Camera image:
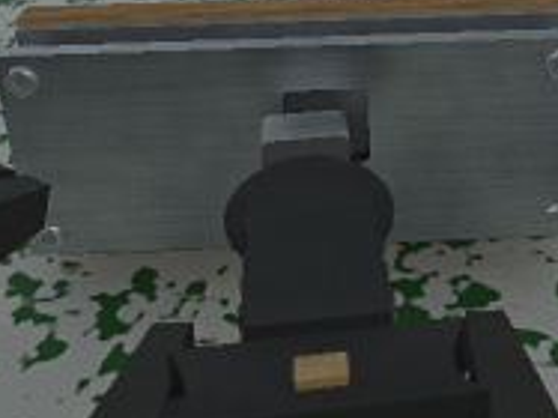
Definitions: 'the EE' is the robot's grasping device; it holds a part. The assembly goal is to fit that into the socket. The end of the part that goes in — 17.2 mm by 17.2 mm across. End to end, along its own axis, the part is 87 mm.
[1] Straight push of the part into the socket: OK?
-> No. Tilt the part's tail end 5 degrees left and 8 degrees away from the camera, pivoting on its tip. Shift the part 4 mm right and 4 mm towards the camera. Then guide it straight in.
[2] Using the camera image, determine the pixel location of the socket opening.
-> (326, 127)
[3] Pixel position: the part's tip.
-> (305, 146)
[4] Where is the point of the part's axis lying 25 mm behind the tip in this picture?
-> (309, 203)
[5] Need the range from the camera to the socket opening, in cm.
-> 18.8 cm
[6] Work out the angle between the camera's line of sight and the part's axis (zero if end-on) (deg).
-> 24
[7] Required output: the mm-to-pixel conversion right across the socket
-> 4.7
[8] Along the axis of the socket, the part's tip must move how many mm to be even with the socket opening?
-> 2 mm
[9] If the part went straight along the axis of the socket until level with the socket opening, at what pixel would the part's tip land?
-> (306, 140)
